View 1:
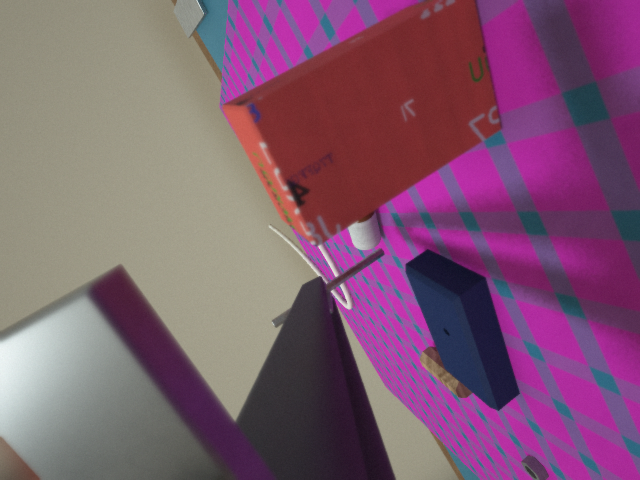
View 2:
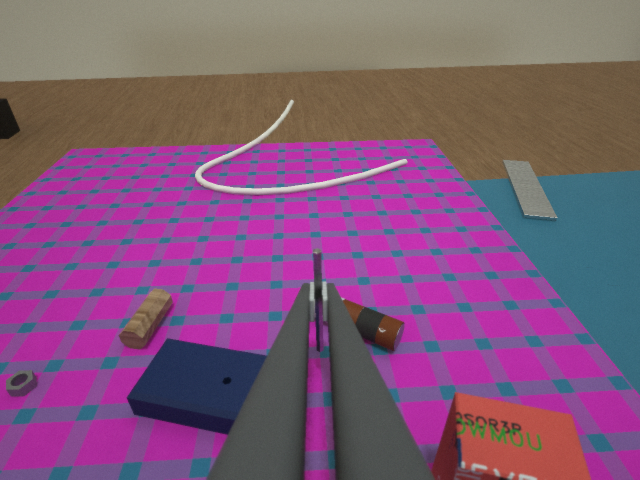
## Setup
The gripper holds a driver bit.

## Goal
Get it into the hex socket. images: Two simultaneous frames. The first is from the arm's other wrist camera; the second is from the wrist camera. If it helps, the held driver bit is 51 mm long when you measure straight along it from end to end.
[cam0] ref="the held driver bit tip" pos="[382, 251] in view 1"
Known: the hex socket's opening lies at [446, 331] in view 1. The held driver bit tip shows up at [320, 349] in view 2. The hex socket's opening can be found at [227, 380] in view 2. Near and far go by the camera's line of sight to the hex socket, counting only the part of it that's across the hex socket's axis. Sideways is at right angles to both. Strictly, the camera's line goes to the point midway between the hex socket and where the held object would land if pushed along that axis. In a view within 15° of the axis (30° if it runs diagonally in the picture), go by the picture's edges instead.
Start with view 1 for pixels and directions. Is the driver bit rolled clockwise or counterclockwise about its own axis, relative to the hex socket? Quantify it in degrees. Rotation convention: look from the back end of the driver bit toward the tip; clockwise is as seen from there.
Can't tell exactly from this view: somewhere between 5° counterclockwise and 40° counterclockwise. A closer look or another angle would help.
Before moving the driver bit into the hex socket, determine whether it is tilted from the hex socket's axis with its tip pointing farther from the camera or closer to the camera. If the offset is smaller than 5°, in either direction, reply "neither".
neither
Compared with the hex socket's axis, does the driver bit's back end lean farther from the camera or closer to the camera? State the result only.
farther
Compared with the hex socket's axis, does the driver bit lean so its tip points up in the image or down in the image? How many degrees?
0°
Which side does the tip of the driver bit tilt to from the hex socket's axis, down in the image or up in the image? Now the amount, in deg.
0°
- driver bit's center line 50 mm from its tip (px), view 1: [274, 323]
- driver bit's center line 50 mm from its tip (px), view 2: [317, 251]
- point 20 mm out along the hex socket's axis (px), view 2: [219, 346]
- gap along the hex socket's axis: 3.2 mm
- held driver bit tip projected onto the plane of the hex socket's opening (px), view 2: [320, 354]
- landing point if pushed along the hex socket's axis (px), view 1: [389, 246]
